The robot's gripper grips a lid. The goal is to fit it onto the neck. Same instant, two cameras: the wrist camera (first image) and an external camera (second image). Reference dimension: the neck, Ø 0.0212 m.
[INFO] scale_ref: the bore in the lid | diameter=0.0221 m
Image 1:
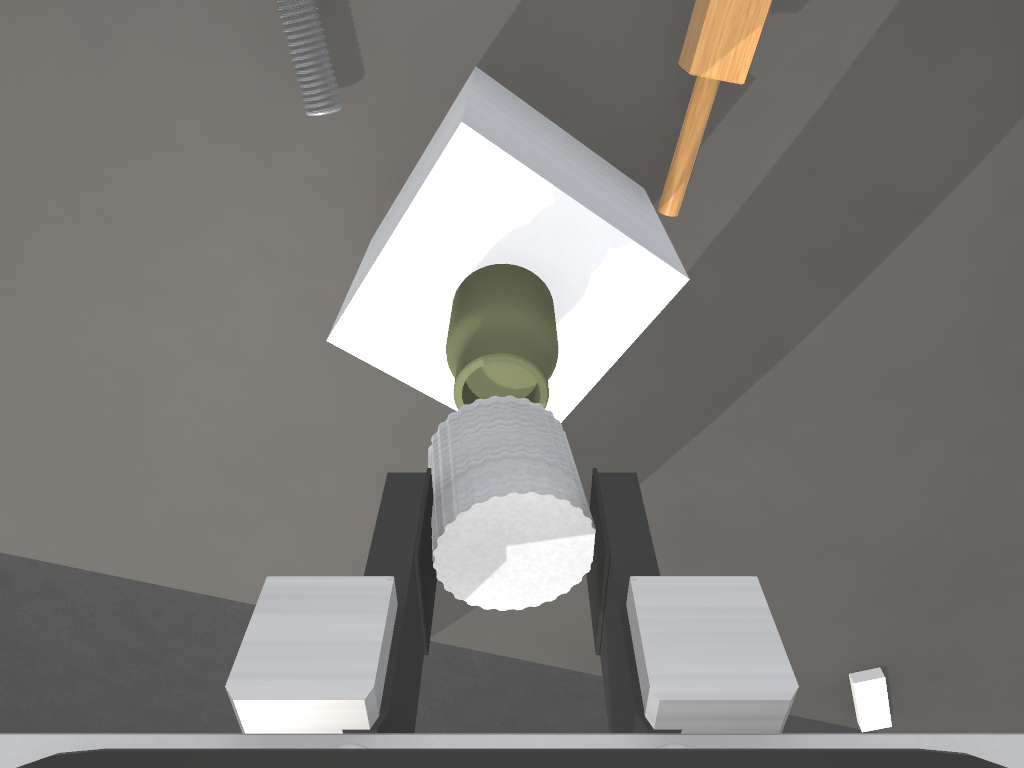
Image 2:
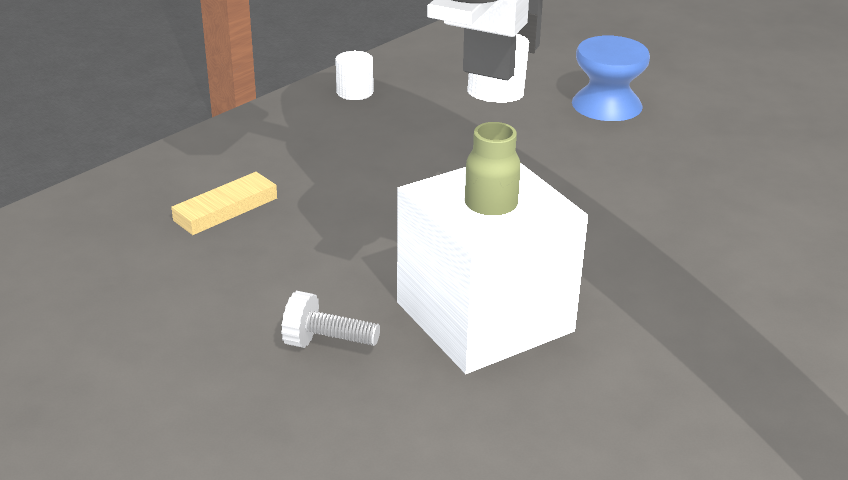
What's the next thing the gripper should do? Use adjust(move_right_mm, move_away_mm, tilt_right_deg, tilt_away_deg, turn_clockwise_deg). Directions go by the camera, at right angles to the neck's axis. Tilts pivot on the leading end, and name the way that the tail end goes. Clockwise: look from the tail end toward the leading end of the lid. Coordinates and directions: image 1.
adjust(0.3, 1.0, -7, 1, 0)
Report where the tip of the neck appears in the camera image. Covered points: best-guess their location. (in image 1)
(501, 395)
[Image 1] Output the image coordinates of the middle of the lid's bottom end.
(498, 453)
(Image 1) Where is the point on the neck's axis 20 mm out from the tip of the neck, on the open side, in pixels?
(499, 452)
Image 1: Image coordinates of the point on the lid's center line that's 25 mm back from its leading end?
(515, 547)
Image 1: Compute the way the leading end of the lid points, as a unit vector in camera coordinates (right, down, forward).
[-0.13, -0.54, 0.83]
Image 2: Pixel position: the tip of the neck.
(495, 131)
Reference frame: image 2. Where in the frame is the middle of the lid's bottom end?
(495, 92)
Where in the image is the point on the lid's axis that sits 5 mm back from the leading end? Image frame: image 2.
(496, 82)
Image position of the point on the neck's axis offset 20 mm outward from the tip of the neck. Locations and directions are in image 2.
(497, 95)
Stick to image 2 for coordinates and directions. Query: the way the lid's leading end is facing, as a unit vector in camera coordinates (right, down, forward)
[-0.06, 0.88, 0.46]
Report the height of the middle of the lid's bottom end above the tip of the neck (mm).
21.5 mm
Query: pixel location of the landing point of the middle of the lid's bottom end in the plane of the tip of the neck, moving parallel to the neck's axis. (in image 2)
(493, 131)
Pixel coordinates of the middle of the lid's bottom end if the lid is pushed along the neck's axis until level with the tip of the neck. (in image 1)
(500, 391)
